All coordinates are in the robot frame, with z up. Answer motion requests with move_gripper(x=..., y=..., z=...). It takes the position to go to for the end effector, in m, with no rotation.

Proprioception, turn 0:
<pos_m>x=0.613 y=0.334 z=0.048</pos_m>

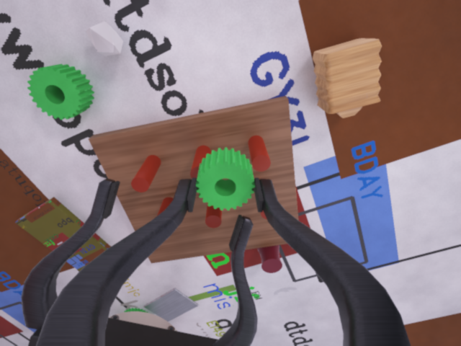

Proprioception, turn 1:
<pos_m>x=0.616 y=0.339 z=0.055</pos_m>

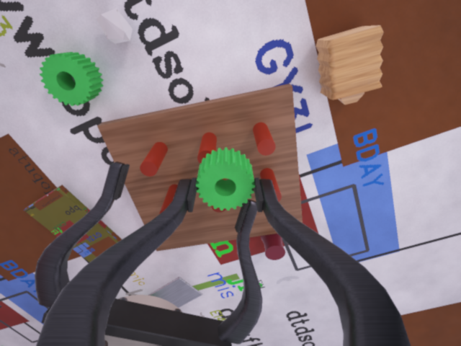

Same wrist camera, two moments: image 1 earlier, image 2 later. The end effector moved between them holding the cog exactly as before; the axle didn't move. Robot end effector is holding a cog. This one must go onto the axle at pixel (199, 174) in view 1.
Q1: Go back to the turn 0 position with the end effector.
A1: move_gripper(x=0.613, y=0.334, z=0.048)
